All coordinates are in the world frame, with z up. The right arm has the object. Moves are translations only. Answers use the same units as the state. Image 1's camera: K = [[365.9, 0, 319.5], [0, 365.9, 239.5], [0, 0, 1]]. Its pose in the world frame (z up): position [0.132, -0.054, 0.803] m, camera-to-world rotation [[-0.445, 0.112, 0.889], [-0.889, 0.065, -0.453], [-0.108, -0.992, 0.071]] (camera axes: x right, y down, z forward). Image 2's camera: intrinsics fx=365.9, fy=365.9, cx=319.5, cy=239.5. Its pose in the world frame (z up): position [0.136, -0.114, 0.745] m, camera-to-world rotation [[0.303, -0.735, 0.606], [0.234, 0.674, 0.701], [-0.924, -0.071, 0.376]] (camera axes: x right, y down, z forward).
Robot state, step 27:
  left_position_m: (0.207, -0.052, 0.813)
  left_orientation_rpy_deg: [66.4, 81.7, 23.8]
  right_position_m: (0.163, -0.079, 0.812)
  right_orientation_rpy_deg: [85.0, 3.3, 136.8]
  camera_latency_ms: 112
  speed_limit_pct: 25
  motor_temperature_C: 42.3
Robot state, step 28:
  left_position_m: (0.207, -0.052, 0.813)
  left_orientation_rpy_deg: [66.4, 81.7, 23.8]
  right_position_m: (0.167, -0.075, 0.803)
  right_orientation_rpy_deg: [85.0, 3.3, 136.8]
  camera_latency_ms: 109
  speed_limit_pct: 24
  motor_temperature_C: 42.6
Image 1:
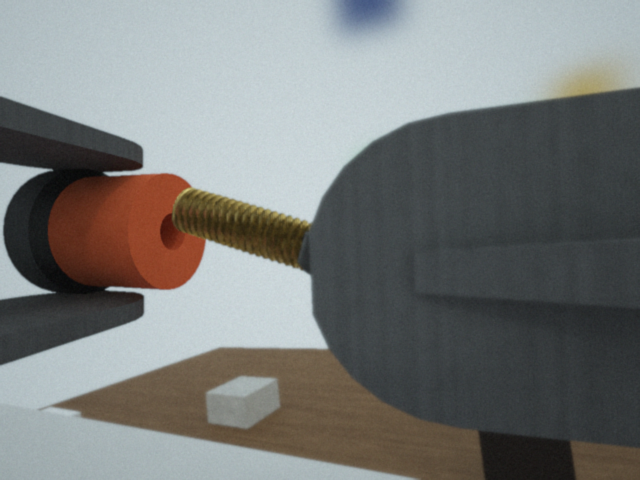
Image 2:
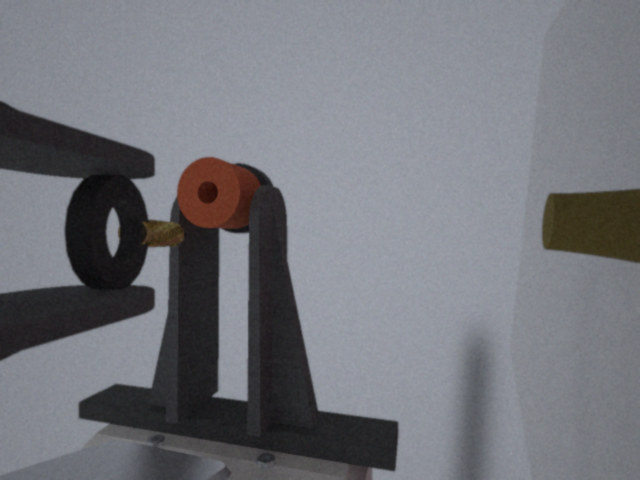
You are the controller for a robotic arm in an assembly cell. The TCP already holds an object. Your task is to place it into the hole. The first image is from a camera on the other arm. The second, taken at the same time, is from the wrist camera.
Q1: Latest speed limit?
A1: 24%
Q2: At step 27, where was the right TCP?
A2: (0.163, -0.079, 0.812)
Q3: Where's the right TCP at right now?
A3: (0.167, -0.075, 0.803)
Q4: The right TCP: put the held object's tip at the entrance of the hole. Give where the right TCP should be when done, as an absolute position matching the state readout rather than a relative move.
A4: (0.183, -0.075, 0.802)
